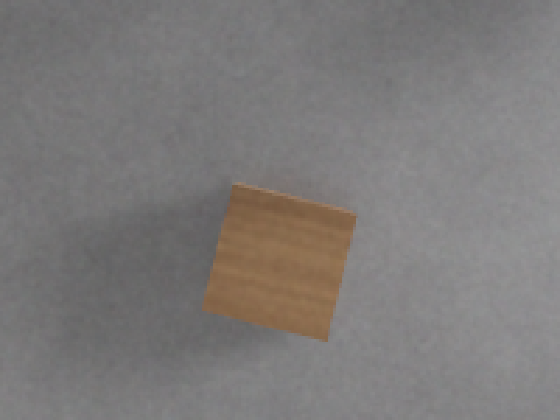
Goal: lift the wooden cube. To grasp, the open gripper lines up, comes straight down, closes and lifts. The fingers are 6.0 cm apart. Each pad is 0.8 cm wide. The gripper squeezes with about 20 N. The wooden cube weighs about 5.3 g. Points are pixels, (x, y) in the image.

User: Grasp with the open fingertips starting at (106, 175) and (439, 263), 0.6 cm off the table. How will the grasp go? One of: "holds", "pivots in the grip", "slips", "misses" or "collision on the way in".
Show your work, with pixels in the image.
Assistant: Way in: clear.
The fingers overlap it by 1.5 cm from their tips.
Width at the pads: 2.0 cm
Once gripped, the pads press on it head-on.
Weight: about 5.3 g
Center of mass: (280, 257), 0.6 cm horizontally from the middle of where it's gripped
The pads can hold that.
Answer: holds
